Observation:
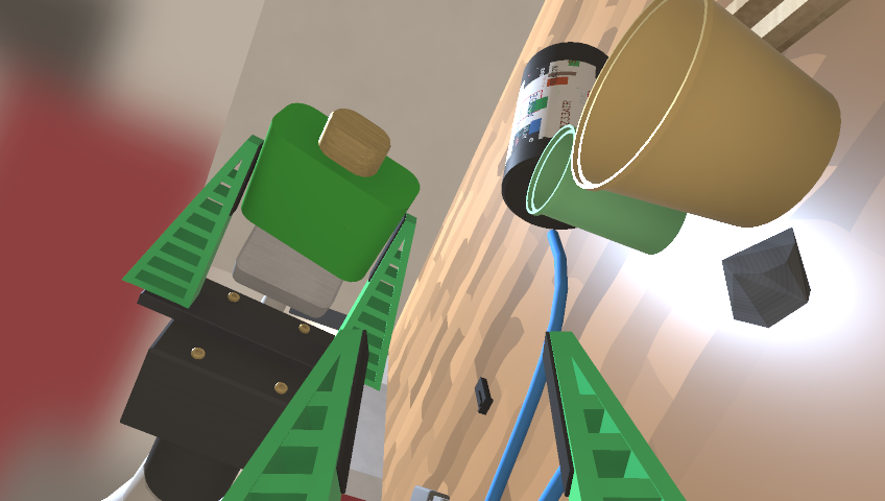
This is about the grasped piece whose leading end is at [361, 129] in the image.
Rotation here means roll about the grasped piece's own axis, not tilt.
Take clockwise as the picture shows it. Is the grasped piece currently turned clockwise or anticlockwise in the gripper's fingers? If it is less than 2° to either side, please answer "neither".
Clockwise
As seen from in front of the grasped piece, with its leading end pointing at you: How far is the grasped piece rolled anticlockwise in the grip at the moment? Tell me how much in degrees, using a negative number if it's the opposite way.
-9.7
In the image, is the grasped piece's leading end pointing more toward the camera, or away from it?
Toward
